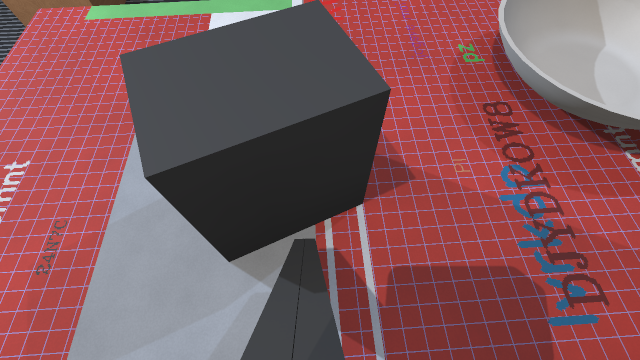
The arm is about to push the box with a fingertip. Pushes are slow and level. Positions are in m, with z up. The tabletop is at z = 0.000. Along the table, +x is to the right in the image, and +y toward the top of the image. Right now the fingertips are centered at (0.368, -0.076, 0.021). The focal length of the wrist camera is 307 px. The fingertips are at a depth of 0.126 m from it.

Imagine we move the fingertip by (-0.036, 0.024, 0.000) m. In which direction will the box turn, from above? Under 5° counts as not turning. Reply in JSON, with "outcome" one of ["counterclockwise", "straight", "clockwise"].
{"outcome": "clockwise"}
